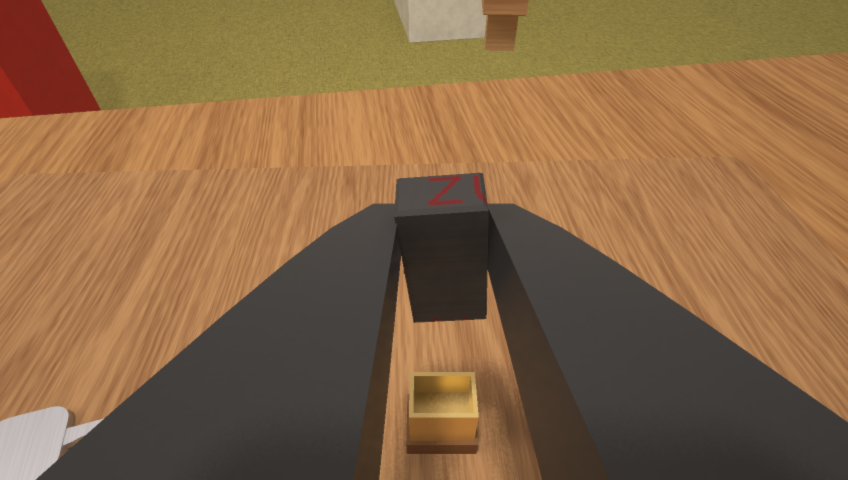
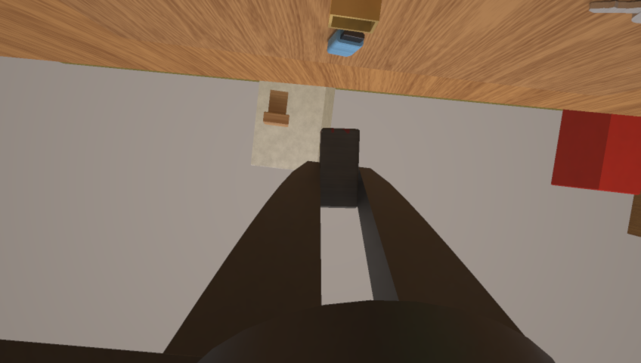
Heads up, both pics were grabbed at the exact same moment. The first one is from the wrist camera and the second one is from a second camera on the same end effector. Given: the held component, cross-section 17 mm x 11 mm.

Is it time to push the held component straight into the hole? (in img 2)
Not yet. Tilt the held component's tail end 5 degrees left, pivoting on its tip. Then slide it straight in.
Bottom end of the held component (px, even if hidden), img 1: (449, 303)
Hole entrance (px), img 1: (443, 393)
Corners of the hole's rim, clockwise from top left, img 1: (413, 375), (470, 375), (473, 413), (413, 413)
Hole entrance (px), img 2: (352, 24)
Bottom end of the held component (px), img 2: (339, 129)
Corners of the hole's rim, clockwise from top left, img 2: (333, 15), (375, 21), (370, 32), (330, 26)
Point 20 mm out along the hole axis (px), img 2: (346, 69)
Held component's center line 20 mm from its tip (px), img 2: (338, 173)
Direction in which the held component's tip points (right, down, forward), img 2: [0.03, -1.00, -0.05]
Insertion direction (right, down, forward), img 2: [0.12, -0.99, -0.06]
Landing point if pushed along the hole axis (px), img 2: (352, 24)
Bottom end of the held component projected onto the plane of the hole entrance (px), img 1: (443, 395)

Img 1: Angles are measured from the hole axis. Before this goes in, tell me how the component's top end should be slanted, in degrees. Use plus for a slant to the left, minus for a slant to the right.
-5°

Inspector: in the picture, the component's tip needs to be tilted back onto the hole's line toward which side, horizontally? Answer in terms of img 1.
Left
